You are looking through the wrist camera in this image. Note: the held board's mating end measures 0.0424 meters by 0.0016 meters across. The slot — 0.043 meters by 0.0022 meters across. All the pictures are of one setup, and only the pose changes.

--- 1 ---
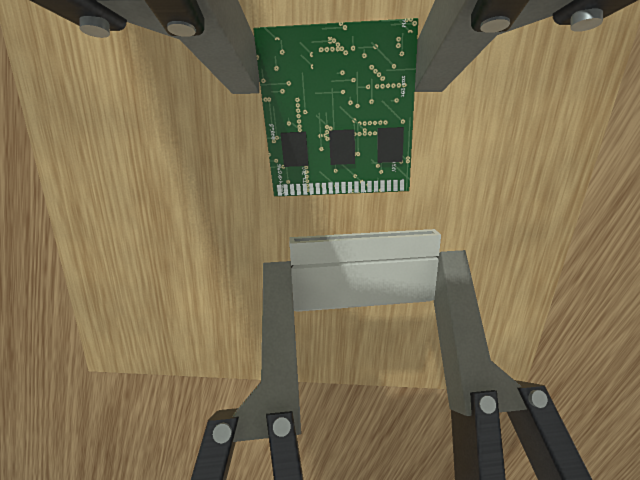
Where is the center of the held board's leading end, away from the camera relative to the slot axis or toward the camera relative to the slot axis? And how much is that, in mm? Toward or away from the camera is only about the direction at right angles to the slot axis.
8.9 mm away
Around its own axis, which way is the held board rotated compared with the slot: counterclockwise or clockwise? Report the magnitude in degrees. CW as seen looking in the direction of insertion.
9° clockwise
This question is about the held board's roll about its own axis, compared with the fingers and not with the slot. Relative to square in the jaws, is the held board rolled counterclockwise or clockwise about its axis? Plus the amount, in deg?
0°
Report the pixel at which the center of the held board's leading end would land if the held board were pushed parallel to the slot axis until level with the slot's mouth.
[341, 225]
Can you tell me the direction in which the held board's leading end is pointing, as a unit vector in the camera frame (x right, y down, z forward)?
[0.05, 0.88, 0.48]

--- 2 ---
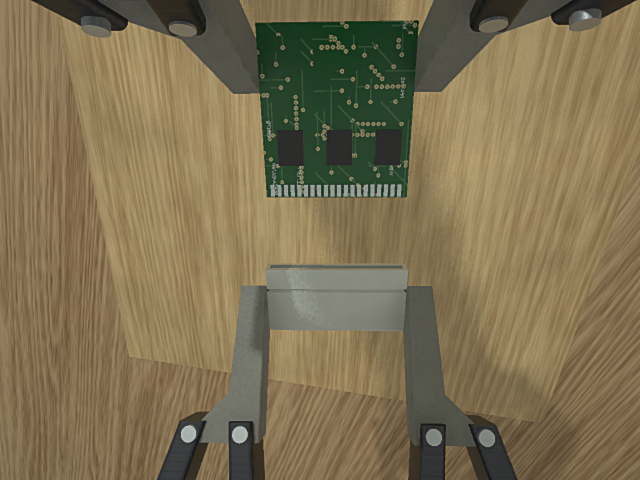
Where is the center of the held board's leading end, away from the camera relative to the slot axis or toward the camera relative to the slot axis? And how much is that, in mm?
0.0 mm
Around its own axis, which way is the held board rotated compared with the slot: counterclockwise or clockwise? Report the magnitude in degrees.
0°
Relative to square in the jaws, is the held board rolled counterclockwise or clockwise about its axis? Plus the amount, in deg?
0°
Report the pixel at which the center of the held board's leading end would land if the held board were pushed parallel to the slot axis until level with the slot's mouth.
[336, 266]
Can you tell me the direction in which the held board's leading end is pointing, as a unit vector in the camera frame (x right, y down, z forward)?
[0.01, 0.93, 0.37]

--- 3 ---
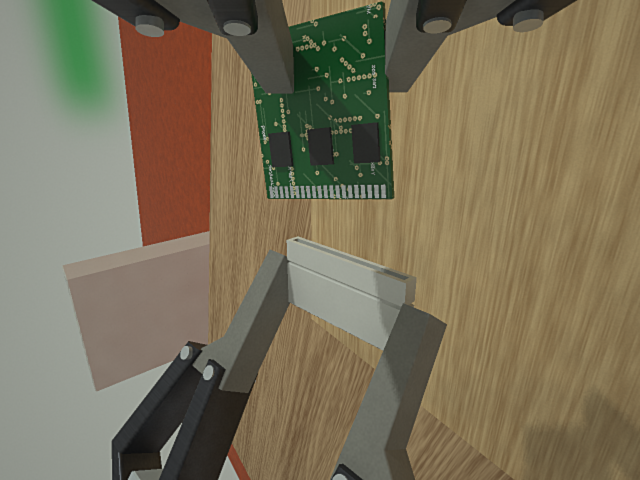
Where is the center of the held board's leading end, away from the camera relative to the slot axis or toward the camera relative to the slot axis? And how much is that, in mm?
5.2 mm away
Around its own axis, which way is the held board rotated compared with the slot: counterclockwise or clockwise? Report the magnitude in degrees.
13° counterclockwise
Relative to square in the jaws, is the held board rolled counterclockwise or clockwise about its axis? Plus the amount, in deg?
29° clockwise
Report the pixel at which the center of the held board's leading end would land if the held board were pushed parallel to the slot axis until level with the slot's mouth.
[325, 249]
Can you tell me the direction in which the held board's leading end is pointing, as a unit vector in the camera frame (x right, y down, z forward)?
[0.09, 0.96, 0.25]

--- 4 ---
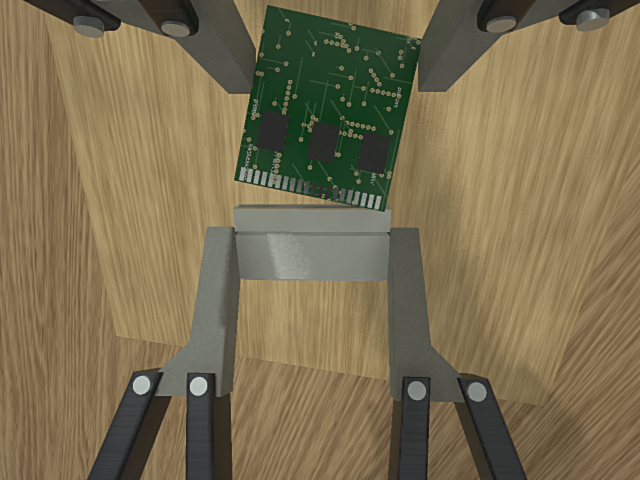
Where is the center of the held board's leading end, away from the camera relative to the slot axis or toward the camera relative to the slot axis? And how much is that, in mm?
5.2 mm toward
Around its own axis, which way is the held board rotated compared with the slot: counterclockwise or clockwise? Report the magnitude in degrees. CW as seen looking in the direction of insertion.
1° counterclockwise
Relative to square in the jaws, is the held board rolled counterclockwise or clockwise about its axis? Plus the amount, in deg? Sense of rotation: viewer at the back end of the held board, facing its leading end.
2° counterclockwise
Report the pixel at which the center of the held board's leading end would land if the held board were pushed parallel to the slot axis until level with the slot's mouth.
[310, 212]
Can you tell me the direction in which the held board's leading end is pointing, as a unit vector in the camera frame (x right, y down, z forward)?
[-0.21, 0.98, 0.08]

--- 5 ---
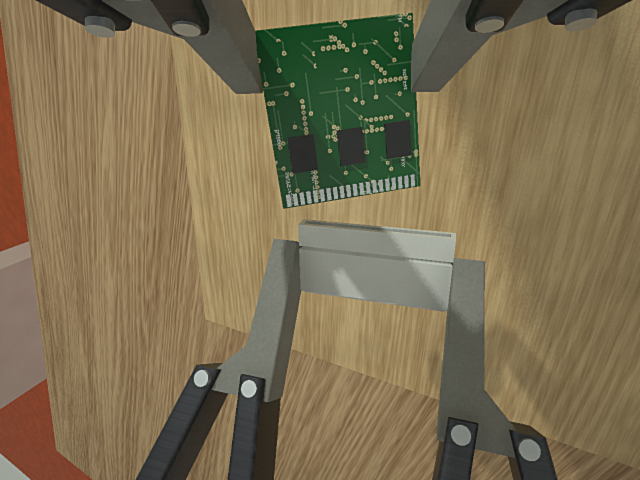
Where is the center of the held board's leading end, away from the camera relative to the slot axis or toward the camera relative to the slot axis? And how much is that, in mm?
5.8 mm away
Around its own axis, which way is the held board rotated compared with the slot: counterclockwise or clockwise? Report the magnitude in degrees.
26° counterclockwise
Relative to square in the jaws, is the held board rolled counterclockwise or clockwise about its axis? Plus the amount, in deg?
11° counterclockwise
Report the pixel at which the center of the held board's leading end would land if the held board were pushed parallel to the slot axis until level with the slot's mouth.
[352, 221]
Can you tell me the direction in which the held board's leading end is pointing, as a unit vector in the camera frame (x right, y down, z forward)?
[0.12, 0.93, 0.34]

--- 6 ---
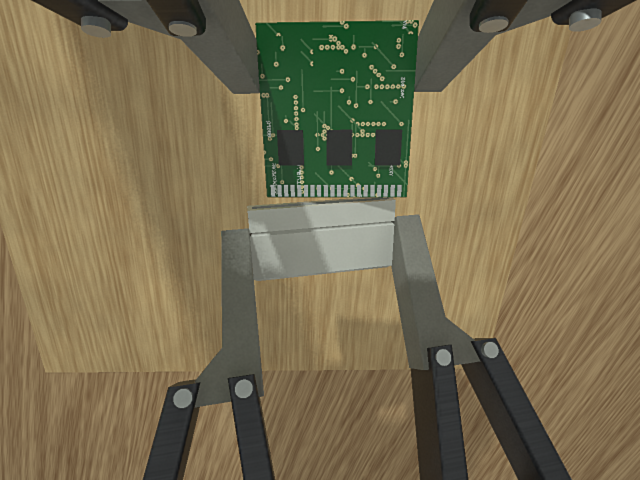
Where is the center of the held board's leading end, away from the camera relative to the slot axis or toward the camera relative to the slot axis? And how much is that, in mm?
0.7 mm toward
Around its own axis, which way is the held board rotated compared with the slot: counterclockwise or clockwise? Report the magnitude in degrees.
14° clockwise
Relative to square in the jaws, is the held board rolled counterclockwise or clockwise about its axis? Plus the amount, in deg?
1° clockwise
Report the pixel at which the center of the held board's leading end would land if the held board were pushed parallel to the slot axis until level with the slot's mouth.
[336, 203]
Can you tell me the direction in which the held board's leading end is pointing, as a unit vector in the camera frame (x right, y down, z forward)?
[0.01, 0.93, 0.37]

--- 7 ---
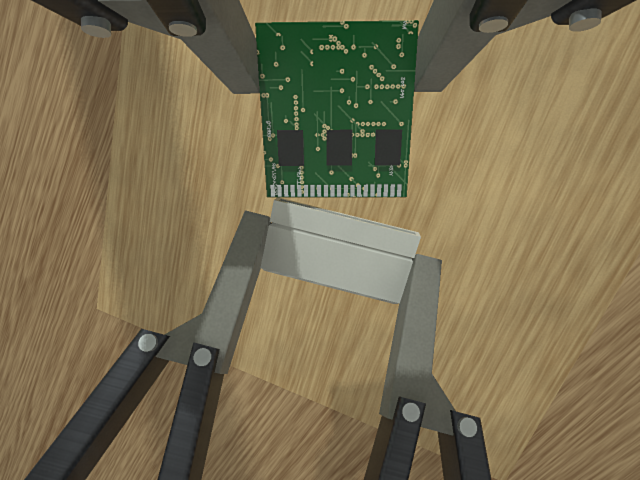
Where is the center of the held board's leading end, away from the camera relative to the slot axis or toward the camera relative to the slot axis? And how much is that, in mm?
0.0 mm
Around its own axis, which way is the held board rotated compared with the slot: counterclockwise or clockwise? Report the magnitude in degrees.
5° counterclockwise
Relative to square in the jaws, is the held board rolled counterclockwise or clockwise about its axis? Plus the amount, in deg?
0°
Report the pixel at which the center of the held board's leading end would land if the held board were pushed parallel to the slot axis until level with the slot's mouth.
[332, 212]
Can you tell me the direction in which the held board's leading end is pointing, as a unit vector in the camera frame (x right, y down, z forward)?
[0.01, 0.93, 0.37]

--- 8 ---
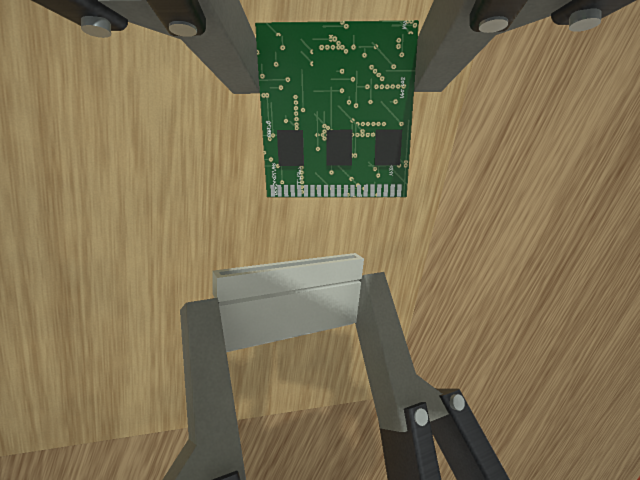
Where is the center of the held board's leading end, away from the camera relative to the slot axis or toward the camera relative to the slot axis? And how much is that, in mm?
11.6 mm away
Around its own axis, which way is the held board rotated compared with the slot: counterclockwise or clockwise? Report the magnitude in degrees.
30° clockwise
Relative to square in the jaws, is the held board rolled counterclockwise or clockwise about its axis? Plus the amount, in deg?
0°
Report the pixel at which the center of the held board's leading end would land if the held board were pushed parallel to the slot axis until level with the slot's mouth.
[331, 252]
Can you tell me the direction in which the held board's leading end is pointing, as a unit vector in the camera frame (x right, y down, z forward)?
[0.01, 0.93, 0.37]
